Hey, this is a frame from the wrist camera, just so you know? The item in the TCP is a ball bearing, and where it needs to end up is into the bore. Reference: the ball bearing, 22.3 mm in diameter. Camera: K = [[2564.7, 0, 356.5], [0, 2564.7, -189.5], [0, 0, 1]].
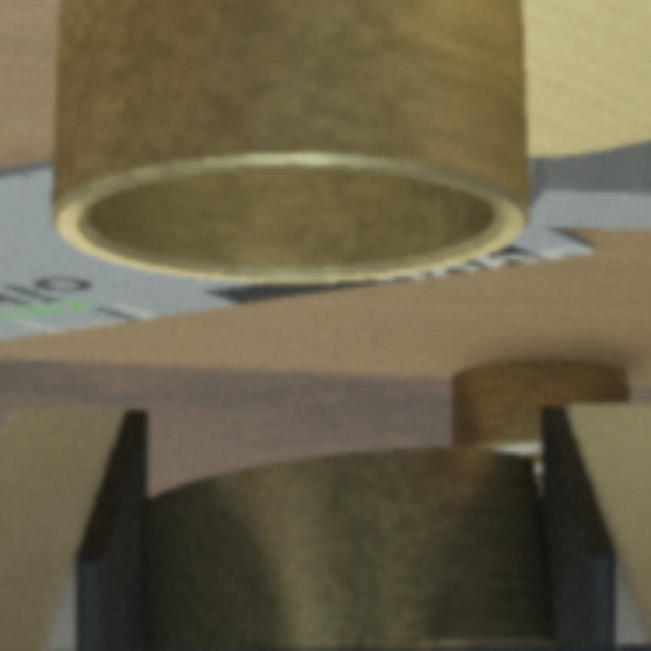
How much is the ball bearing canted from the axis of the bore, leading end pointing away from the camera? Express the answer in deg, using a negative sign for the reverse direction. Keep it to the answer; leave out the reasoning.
1
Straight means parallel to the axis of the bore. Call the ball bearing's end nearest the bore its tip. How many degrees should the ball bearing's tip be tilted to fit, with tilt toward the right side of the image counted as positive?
6°
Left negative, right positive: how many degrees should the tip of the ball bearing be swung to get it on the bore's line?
6°
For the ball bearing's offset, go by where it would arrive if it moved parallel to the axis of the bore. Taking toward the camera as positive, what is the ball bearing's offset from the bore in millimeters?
-4 mm
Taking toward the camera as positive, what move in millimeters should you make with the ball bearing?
4 mm
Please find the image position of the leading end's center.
(336, 490)
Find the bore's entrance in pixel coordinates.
(291, 227)
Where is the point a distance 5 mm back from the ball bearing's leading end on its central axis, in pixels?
(346, 583)
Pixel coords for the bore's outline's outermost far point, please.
(292, 276)
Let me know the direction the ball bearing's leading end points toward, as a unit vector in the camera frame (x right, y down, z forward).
[-0.11, -0.91, 0.41]
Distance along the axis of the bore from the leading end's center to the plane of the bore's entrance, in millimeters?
14 mm
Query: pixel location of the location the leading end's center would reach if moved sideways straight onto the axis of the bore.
(291, 479)
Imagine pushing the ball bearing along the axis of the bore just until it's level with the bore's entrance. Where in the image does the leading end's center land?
(335, 244)
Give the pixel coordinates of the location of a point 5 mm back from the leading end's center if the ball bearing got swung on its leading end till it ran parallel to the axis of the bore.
(336, 584)
